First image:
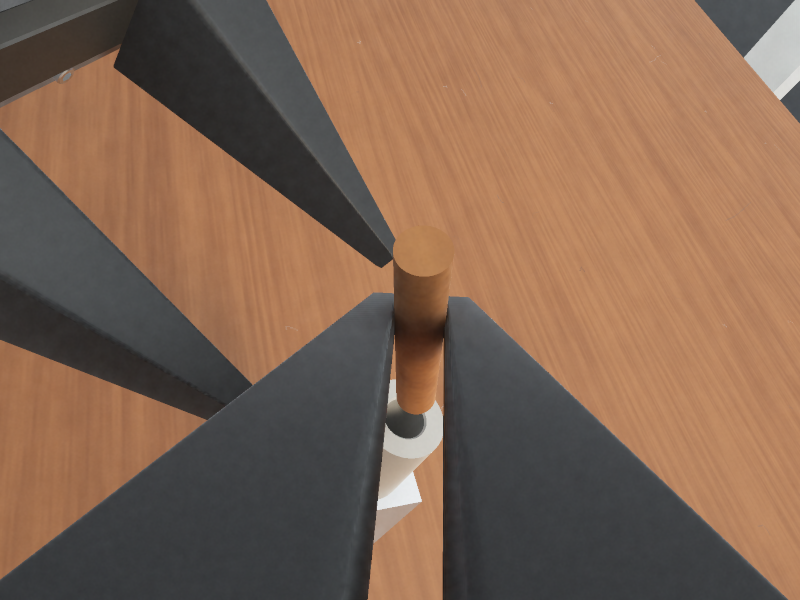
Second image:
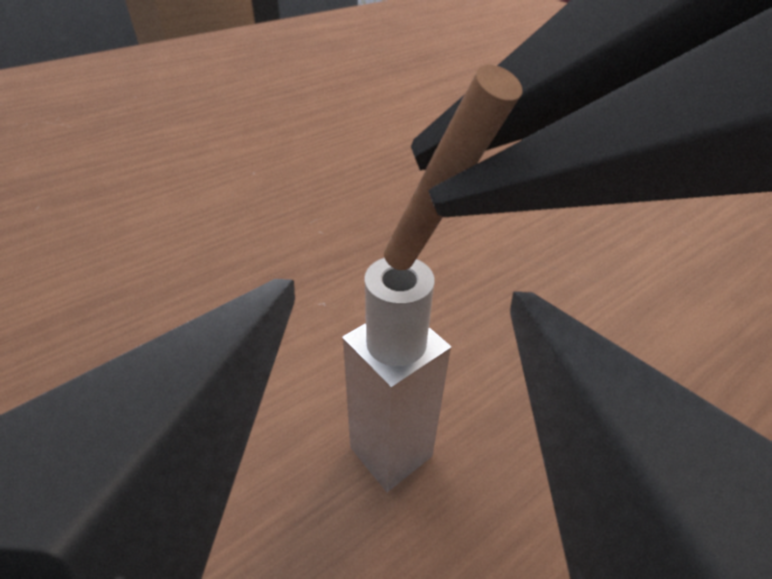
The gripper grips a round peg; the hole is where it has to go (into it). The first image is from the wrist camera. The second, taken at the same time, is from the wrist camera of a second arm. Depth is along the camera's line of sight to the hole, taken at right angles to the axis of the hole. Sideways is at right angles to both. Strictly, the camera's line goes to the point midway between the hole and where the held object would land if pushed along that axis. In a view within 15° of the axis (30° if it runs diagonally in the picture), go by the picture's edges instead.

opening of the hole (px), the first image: (404, 417)
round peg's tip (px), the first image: (415, 395)
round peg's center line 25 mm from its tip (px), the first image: (418, 348)
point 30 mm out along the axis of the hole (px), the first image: (458, 352)
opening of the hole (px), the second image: (399, 278)
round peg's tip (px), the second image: (399, 256)
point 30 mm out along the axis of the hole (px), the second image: (403, 189)
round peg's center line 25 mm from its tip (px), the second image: (431, 200)
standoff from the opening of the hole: 9.3 mm
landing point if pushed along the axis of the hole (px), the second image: (398, 281)
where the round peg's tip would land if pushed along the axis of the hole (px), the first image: (401, 413)
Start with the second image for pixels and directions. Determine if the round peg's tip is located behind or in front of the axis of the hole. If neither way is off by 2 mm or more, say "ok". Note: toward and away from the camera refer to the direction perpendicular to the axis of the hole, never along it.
ok
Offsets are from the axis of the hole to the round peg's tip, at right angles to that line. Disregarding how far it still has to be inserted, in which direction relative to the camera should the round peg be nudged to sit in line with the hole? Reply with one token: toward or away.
away
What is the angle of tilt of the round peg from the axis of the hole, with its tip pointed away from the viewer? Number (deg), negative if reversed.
+16
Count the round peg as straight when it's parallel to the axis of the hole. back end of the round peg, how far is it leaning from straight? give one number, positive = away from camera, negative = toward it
-16°
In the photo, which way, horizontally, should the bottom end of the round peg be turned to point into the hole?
Right
